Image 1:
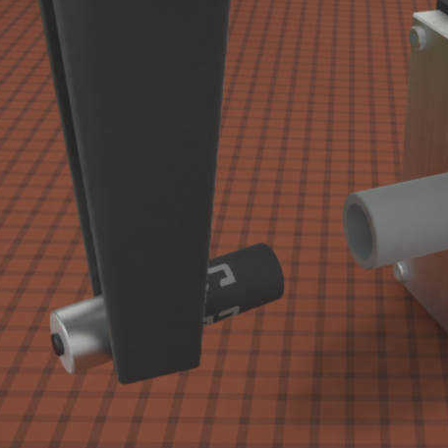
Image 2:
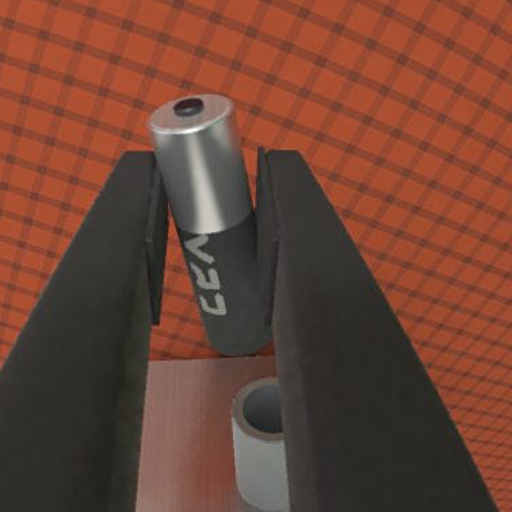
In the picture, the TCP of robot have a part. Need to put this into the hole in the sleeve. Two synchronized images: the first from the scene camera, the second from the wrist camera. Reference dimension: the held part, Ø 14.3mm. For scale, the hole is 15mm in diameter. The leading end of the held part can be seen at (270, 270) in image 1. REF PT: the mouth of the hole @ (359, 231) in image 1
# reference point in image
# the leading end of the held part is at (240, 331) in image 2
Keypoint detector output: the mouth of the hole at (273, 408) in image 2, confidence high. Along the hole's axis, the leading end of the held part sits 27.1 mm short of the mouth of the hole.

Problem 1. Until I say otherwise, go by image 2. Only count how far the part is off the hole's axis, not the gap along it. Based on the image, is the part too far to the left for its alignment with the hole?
Yes

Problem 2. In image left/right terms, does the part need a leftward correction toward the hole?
No

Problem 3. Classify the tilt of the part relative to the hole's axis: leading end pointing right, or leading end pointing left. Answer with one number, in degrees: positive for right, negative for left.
7

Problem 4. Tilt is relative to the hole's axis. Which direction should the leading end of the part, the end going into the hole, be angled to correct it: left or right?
left

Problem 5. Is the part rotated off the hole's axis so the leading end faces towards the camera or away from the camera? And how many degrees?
1° towards
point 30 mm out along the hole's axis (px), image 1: (248, 258)
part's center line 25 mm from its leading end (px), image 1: (172, 304)
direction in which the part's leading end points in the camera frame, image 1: [0.80, -0.24, 0.55]
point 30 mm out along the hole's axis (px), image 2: (273, 320)
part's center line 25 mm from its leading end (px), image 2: (218, 235)
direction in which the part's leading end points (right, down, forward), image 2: [0.20, 0.81, 0.55]
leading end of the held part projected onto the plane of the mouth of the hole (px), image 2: (244, 409)
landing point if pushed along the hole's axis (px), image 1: (371, 245)
